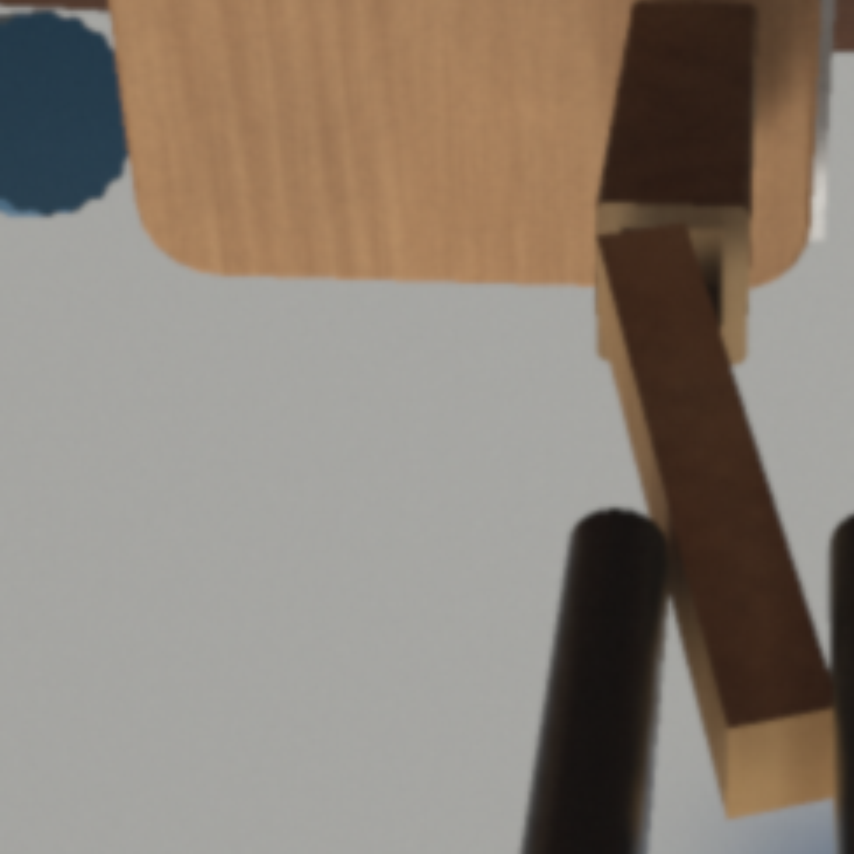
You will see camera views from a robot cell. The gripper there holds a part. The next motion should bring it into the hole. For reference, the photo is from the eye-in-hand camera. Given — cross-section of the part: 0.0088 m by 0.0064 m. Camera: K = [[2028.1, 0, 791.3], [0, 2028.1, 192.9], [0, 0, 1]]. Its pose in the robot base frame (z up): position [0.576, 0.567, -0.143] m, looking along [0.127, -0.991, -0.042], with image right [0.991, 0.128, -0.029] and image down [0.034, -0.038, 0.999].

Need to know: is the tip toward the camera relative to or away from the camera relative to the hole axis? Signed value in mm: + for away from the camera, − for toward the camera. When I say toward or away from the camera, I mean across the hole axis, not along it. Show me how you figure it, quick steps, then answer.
Tip at (642, 274), hole at (672, 285)
Gap along the axis ≈ 6.2 mm
Pushed straight in, it lands at (647, 232)
Its miss has a component of 50.1 px toward the camera
Scale that way ≈ 11.53 px/mm
Offset = 50.1 / 11.53 = 4.3 mm
Answer: -4.3
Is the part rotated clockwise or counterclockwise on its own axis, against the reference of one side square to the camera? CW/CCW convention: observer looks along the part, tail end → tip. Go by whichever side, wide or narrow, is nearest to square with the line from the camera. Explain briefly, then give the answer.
Across its tip, its midline runs from (598, 281) to (686, 268)
Square to the camera, that would run from (599, 287) to (685, 262)
So it's rolled about 11° clockwise
Answer: Clockwise
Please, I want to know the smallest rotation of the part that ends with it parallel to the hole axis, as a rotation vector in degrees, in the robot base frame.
[-11, -9, 13]
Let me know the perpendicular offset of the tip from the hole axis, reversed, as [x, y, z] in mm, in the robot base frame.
[2.1, -2.1, 3.9]
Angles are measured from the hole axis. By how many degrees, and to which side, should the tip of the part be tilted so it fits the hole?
16° to the right
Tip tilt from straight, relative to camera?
10° toward the camera.
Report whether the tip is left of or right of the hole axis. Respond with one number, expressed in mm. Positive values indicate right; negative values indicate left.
-2.3
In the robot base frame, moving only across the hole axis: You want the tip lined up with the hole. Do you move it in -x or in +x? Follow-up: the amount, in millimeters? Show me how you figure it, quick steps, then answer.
Move right ≈ 2.3 mm, along [0.99, 0.06, 0.08]
Move away from the camera ≈ 4.3 mm, along [-0.04, -0.51, 0.86]
x: 2.3 × 0.99 + 4.3 × -0.04 = 2.1 mm
Answer: 2.1 mm +x
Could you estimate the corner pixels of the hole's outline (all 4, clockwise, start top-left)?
(620, 226), (723, 229), (721, 343), (621, 340)
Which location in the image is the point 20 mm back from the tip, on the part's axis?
(700, 478)
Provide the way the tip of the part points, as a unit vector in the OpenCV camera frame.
[-0.24, -0.63, 0.74]
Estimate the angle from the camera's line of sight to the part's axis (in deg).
43
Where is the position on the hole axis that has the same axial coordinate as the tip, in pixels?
(667, 329)
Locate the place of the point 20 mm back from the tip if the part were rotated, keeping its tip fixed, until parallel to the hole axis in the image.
(621, 435)
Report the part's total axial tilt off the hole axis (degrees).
19
